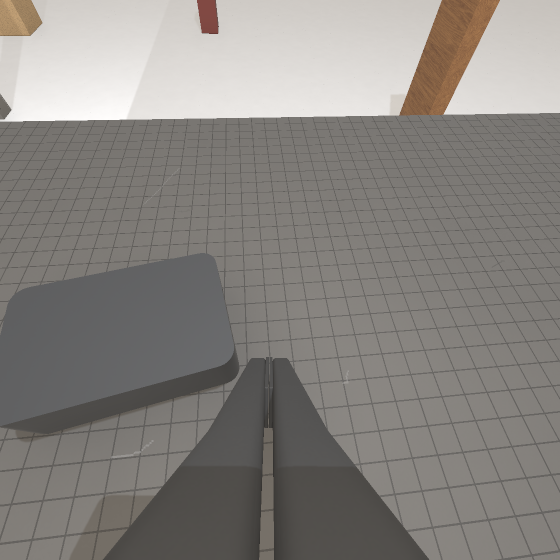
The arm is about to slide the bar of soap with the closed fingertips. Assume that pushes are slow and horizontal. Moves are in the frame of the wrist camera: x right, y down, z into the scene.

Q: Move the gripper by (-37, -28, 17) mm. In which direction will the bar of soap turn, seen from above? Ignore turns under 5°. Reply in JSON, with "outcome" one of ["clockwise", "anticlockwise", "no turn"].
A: {"outcome": "anticlockwise"}

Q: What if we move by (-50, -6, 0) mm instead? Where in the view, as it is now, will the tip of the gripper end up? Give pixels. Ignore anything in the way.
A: (152, 359)
